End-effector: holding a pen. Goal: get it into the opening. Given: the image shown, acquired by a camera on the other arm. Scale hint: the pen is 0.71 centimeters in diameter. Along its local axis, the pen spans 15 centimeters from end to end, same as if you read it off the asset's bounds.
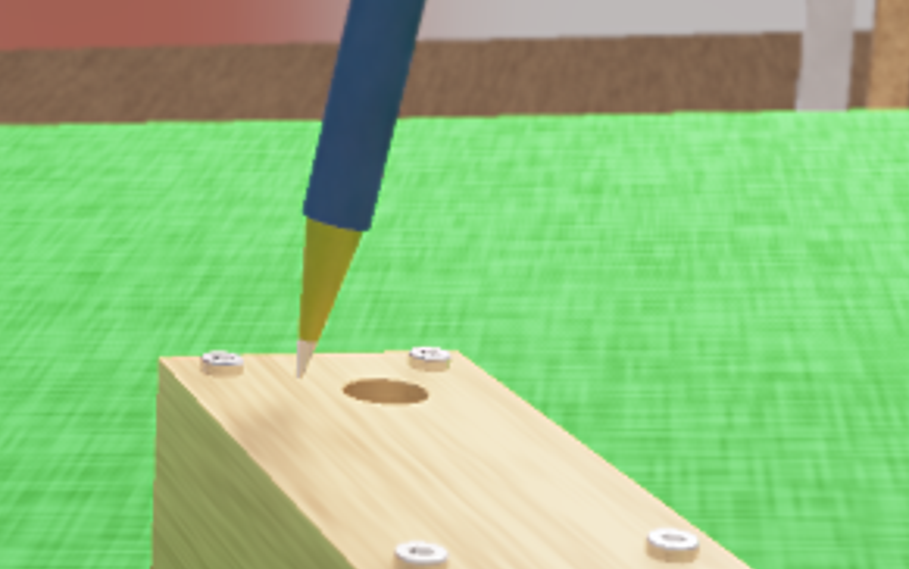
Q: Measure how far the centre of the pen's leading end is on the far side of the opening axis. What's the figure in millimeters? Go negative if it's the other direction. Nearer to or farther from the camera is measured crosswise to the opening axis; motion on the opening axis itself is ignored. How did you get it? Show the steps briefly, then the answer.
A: Leading end at [298, 378], opening at [384, 391]
Gap along the axis ≈ 2.1 mm
Pushed straight in, it lands at [297, 398]
Its miss has a component of 14.0 px to the near side
Scale that way ≈ 2.73 px/mm
Offset = 14.0 / 2.73 = 5.1 mm
Answer: -5.1

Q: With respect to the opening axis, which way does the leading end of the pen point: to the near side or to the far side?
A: Near side
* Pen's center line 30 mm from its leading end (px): [370, 72]
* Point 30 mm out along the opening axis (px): [412, 88]
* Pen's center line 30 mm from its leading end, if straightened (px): [320, 66]
